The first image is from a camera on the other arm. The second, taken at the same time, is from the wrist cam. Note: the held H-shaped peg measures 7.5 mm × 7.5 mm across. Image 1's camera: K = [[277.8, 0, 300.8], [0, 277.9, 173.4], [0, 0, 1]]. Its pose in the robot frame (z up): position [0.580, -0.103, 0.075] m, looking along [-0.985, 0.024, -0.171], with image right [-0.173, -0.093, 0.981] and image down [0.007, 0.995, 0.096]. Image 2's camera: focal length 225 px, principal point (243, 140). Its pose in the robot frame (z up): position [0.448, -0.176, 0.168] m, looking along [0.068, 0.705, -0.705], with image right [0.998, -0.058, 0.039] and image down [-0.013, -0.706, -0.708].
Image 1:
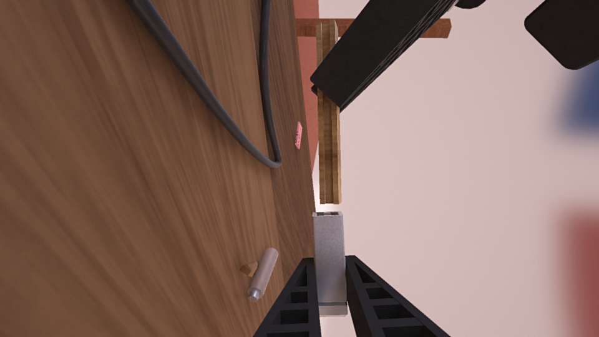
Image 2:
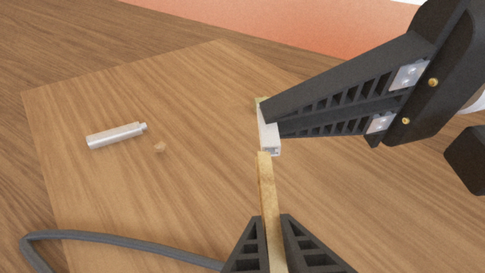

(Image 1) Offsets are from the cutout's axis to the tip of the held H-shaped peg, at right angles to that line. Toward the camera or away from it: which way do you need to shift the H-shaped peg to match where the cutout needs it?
Toward

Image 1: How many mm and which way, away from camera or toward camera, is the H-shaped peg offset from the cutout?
5.6 mm away from the camera.

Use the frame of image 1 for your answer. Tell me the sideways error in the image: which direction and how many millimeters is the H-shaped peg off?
Right, 1.6 mm

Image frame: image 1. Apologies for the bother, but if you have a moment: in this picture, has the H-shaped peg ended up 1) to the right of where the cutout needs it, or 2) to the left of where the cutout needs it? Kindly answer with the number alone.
1

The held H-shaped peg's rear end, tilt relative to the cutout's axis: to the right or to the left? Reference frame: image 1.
right

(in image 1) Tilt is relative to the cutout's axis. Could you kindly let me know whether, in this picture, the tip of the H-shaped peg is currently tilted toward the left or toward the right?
The tip is tilted toward the left.

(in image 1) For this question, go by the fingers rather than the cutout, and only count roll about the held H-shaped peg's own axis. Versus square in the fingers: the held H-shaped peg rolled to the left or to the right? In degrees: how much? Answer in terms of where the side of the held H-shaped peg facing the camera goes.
left, 13°

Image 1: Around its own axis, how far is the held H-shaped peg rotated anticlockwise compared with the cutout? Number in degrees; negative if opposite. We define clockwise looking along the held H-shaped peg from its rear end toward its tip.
-13
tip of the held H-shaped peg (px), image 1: (330, 203)
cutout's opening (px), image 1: (327, 213)
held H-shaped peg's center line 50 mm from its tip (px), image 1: (328, 78)
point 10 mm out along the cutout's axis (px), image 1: (325, 187)
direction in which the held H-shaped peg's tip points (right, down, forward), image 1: [0.02, 1.00, 0.00]
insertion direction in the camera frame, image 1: [0.05, 1.00, 0.00]
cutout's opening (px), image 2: (271, 151)
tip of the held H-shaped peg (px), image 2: (262, 155)
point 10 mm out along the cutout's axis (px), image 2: (273, 165)
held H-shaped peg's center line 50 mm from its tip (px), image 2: (273, 247)
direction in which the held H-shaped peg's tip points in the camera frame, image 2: [-0.05, -0.78, 0.62]
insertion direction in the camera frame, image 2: [-0.05, -0.80, 0.60]
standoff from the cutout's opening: 3.3 mm
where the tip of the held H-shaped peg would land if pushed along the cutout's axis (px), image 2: (261, 150)
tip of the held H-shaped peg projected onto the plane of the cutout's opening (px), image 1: (331, 211)
